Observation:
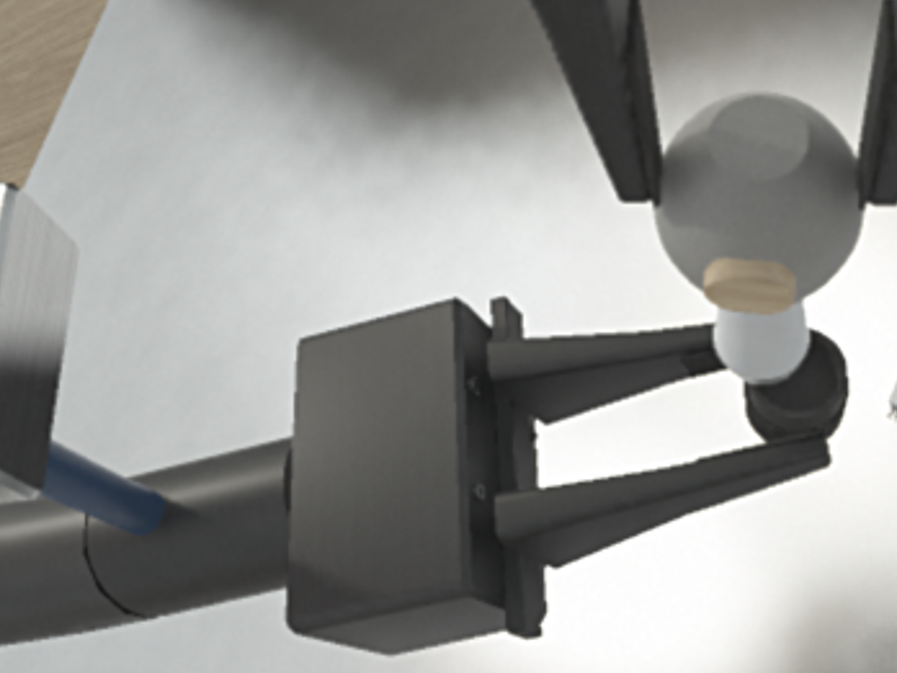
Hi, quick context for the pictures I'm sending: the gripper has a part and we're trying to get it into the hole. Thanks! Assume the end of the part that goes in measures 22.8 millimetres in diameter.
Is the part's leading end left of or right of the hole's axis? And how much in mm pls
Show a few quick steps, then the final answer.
Leading end at (762, 347), hole at (798, 370)
Gap along the axis ≈ 6.0 mm
Pushed straight in, it lands at (761, 357)
Its miss has a component of 37.5 px left
Scale that way ≈ 3.56 px/mm
Offset = 37.5 / 3.56 = 10.5 mm
Answer: 10.5 mm left

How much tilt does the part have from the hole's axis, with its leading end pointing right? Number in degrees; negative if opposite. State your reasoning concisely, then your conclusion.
Leading end at (762, 347)
50 mm back along its center line: (760, 252)
If it were straight, that would be at (763, 247)
The difference has a component of 3.1 px left
At about 4.5 px/mm, that's 3.1 / 4.5 = 0.7 mm
Its rear end leans asin(0.7 / 50) = 1° that way, so its leading end points right
Answer: 1

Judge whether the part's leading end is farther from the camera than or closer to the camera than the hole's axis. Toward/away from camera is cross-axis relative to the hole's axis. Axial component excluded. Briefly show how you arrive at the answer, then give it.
Leading end at (762, 347), hole at (798, 370)
Gap along the axis ≈ 6.0 mm
Pushed straight in, it lands at (761, 357)
Its miss has a component of 11.2 px farther from the camera
Scale that way ≈ 3.24 px/mm
Offset = 11.2 / 3.24 = 3.5 mm
Answer: farther

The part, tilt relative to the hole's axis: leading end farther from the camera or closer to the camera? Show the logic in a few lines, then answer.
If it were straight, the part would be seen about 26° from end-on
It's seen about 25° from end-on
Its rear end leans 26 - 25 = 1° closer to the camera, so its leading end points farther from the camera
Answer: farther
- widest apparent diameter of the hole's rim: 84 px
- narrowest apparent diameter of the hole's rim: 76 px
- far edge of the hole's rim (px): (800, 333)
